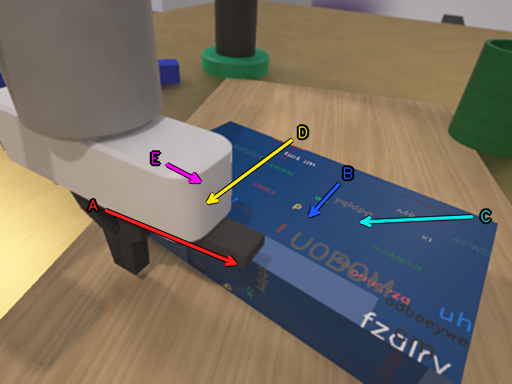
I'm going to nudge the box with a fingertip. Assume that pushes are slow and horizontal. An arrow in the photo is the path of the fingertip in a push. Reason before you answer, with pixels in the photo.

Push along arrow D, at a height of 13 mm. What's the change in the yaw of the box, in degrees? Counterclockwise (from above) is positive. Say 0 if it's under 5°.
Center of mass: (294, 221)
Path: (291, 140) to (208, 202)
Looking along the push, its line passes 50 mm right of the center of mass.
Pushing on the right turns it counterclockwise.
Answer: 32
